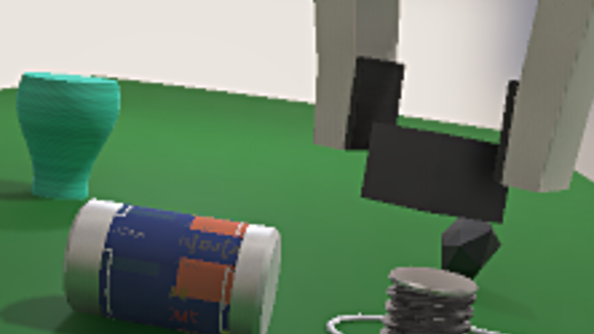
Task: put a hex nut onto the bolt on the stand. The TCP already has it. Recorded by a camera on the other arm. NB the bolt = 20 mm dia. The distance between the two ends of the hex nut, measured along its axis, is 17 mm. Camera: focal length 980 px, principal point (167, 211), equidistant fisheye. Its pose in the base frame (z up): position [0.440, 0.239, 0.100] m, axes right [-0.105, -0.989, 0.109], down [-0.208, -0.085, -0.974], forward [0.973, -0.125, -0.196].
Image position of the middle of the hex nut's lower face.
(433, 208)
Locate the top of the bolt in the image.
(434, 277)
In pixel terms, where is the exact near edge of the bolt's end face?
(433, 287)
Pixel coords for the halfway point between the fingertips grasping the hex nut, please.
(438, 165)
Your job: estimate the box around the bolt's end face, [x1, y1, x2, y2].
[393, 266, 475, 290]
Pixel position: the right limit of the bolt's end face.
(475, 284)
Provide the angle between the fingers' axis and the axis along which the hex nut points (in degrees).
5 deg
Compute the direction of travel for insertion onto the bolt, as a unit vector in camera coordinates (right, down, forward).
[-0.11, 0.97, 0.20]
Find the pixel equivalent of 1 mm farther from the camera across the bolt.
1.1
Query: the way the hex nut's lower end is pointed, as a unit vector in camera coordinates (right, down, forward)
[-0.16, 0.98, 0.10]
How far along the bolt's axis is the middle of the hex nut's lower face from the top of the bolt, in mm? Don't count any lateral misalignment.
12 mm
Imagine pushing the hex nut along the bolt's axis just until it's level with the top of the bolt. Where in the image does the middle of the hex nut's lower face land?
(425, 259)
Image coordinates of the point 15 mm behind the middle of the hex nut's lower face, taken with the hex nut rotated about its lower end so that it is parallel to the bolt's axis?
(443, 144)
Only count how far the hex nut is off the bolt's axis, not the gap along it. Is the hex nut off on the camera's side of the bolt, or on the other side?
the other side
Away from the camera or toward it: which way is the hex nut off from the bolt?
away
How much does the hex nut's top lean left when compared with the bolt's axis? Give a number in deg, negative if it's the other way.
-1
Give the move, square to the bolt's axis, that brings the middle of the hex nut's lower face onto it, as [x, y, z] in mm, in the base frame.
[-16.7, 4.2, 0.0]
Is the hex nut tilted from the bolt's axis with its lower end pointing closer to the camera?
Yes
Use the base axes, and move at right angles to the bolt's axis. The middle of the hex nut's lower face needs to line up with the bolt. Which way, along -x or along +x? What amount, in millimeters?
-x, 17 mm
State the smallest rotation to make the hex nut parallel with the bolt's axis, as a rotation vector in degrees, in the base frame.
[-3, -5, 0]
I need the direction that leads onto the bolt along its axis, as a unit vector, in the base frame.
[0.00, 0.00, -1.00]
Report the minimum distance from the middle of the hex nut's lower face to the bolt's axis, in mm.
17 mm
